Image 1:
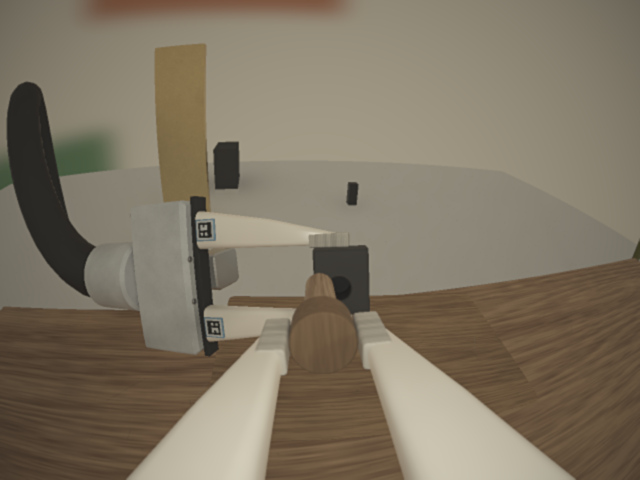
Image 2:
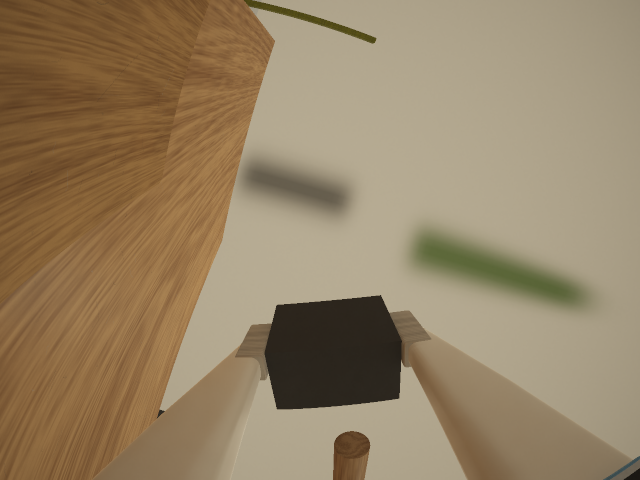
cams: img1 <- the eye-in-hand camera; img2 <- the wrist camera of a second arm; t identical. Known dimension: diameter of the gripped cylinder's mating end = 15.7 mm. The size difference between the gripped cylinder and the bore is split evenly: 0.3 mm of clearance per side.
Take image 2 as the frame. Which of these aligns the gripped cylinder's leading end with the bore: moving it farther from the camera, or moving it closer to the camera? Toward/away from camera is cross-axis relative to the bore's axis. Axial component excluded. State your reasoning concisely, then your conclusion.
Image 2: leading end at (352, 444), bore at (326, 381)
Image 1: leading end at (319, 286), bore at (338, 289)
Let g be the gap along the axis, d the offset away from image 2's camera, and s the offset to the right in image 2
s ≈ 8.4 mm
In image 2 it looks 29.8 mm out along the axis: 0.77 g - 0.63 d + 0.03 s = 29.8
In image 1 it looks -11.3 mm across the axis (right is positive): 1.0 d - 0.03 s = -11.3
Solving: g = 29.3 mm, d = -11.0 mm
Final answer: farther
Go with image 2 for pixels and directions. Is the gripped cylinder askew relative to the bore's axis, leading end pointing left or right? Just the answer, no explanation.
right
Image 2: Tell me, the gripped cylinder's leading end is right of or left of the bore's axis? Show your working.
Leading end at (352, 444), bore at (326, 381)
Gap along the axis ≈ 29.2 mm
Pushed straight in, it lands at (349, 397)
Its miss has a component of 21.4 px right
Scale that way ≈ 2.55 px/mm
Offset = 21.4 / 2.55 = 8.4 mm
Final answer: right
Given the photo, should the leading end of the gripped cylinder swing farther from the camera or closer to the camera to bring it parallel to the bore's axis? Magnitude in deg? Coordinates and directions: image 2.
farther, 4 degrees
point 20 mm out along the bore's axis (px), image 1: (338, 296)
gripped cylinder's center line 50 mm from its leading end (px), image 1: (321, 319)
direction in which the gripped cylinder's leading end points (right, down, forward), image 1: [-0.02, -0.15, 0.99]
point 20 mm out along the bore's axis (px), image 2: (330, 415)
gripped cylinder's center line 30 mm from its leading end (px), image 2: (348, 476)
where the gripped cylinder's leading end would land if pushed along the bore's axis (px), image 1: (321, 277)
